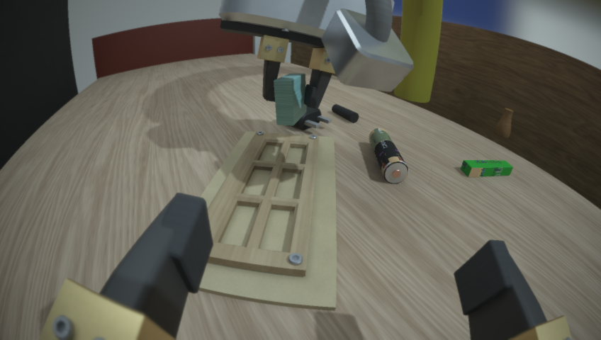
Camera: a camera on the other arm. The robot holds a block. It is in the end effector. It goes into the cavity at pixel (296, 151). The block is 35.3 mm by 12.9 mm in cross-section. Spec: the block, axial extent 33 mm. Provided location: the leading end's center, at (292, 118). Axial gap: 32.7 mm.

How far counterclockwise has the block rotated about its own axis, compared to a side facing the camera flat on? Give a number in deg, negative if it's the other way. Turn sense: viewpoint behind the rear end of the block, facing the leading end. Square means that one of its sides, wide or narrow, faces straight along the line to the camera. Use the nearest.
-18.4

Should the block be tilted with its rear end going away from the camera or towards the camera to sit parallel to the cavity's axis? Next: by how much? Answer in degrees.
Towards, 2.6 deg

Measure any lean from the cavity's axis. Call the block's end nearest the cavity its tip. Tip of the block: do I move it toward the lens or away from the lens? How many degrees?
Away from the lens, 2.6°

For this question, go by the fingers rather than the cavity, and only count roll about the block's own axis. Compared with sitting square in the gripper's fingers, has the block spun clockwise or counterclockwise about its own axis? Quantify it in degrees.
Clockwise, 28.6 deg

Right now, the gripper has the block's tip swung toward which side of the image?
Right

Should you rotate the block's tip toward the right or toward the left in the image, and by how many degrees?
Toward the left, 4.2°

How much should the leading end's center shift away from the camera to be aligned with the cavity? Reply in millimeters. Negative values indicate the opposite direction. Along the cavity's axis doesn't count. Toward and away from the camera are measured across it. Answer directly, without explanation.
7.6

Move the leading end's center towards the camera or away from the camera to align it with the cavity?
Away

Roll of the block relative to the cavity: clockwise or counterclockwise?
Clockwise

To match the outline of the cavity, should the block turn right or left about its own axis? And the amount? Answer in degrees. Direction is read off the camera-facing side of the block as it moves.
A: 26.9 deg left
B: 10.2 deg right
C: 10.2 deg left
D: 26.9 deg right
B

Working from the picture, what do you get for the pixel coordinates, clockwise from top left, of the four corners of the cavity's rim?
(290, 141), (306, 142), (303, 162), (284, 161)

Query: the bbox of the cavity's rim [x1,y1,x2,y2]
[284, 141, 306, 162]

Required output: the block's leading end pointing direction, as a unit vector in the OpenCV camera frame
[0.04, 0.88, 0.48]

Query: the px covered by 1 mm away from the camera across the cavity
0.5

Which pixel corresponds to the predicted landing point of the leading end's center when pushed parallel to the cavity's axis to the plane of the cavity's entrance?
(291, 155)
